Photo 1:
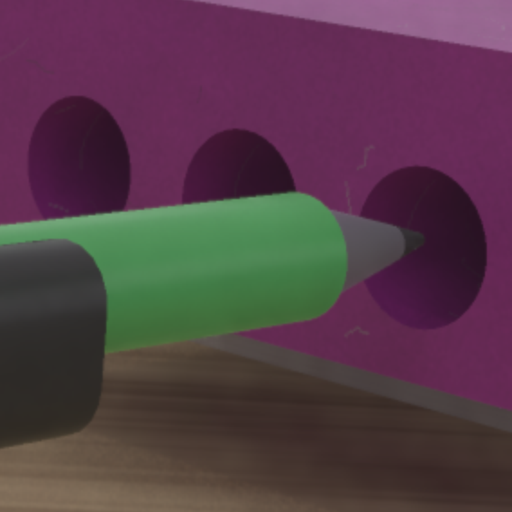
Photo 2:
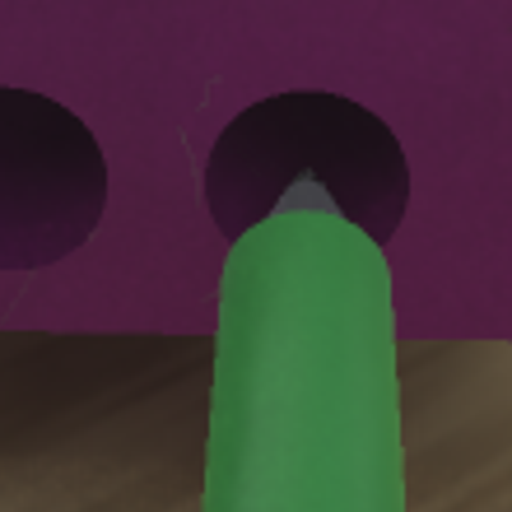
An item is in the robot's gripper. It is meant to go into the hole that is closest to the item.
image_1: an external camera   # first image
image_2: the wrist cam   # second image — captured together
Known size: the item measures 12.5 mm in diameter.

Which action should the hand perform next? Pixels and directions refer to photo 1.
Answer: It's lined up and straight, so slide it straight in.
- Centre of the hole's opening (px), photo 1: (420, 247)
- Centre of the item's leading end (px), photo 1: (419, 239)
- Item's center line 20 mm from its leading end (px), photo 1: (294, 256)
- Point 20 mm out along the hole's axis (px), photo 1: (294, 265)
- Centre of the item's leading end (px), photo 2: (306, 175)
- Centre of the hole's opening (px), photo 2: (306, 184)
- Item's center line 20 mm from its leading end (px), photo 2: (305, 289)
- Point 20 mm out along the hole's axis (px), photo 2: (305, 299)
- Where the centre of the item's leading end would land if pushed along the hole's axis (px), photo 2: (306, 174)
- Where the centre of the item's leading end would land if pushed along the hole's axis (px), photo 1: (420, 239)
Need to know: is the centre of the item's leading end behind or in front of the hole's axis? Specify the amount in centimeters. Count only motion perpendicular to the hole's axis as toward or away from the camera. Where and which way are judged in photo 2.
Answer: 0.1 cm in front
